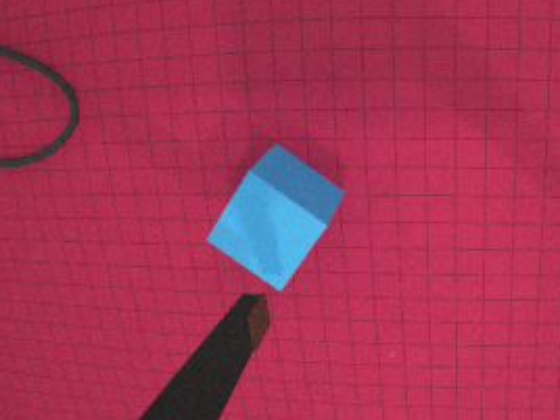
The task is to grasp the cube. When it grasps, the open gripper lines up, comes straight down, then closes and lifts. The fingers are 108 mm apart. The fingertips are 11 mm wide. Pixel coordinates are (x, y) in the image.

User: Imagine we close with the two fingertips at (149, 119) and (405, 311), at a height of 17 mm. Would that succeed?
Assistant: Yes
